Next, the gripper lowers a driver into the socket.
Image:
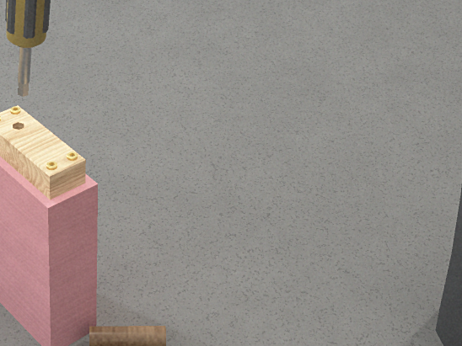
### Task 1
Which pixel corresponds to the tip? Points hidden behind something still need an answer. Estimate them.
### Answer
[22, 93]
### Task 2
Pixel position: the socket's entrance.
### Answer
[18, 125]
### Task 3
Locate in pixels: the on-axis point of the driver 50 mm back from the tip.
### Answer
[26, 24]
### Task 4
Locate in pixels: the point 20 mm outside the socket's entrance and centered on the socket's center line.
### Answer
[17, 97]
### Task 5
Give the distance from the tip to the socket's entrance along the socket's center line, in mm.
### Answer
24 mm
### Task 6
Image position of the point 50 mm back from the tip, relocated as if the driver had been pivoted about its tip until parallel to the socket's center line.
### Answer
[20, 18]
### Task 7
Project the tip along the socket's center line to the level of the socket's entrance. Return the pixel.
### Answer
[24, 127]
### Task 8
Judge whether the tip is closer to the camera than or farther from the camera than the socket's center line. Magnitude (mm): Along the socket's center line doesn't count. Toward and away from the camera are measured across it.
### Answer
closer, 2 mm
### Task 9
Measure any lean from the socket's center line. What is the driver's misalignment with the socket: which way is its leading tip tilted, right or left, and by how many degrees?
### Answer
Left, 4 degrees
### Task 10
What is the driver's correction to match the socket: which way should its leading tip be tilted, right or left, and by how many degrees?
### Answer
Right, 4 degrees
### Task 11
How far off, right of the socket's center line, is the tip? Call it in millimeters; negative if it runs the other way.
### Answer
3
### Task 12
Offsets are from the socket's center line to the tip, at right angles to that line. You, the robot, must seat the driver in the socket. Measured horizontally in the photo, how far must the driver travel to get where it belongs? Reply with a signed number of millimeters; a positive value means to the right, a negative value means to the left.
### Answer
-3 mm
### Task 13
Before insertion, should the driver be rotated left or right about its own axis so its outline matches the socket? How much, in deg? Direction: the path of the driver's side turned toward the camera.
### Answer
Can't tell exactly from this view: probably between 18° left and 17° right. I'd look again from closer, or from another side.
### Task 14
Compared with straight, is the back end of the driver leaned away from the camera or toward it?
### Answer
Toward the camera
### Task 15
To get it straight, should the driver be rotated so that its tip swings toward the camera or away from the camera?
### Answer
Toward the camera
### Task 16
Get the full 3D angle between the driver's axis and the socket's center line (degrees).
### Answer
8°
